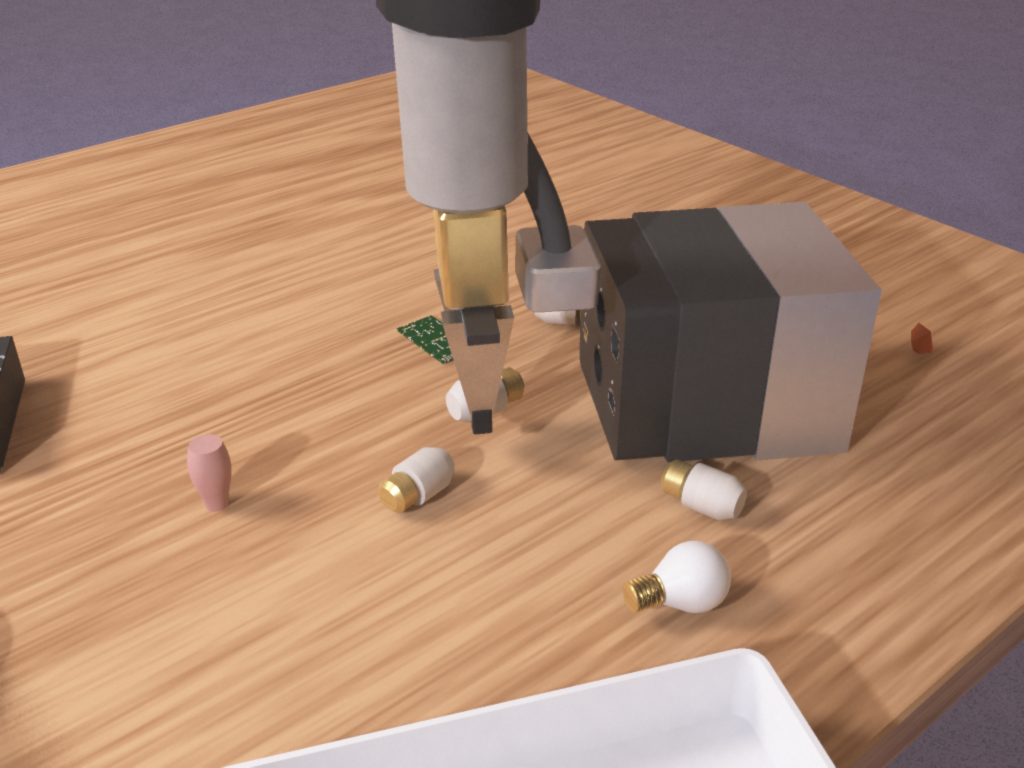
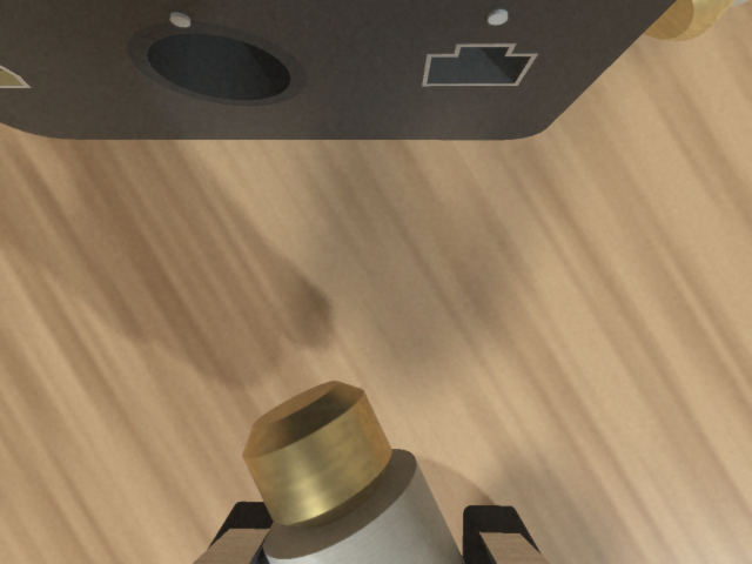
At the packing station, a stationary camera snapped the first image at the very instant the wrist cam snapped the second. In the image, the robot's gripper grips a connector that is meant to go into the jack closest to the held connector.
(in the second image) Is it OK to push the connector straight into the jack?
Not yet. Swing the connector's back end 25° to the left and 8° away from the viewer, pivoting on its tip. Move the connector 10 mm to the left and 4 mm away from the viewer. Then slide it straight in.
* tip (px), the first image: [517, 381]
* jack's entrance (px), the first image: [597, 365]
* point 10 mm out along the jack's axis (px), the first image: [579, 367]
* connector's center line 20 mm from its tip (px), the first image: [485, 394]
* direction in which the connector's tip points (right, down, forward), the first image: [0.83, -0.31, 0.47]
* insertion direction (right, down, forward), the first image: [0.99, -0.08, 0.11]
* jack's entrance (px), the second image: [222, 71]
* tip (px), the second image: [296, 402]
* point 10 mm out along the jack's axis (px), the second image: [222, 145]
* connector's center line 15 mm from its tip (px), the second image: [344, 502]
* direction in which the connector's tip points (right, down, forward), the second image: [-0.43, -0.90, 0.00]
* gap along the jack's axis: 45 mm
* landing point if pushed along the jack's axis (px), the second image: [299, 68]
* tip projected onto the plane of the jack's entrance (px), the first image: [602, 375]
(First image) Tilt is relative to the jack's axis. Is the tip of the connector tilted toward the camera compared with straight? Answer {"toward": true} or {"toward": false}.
{"toward": false}
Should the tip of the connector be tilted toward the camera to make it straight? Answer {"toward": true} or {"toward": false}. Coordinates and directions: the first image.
{"toward": true}
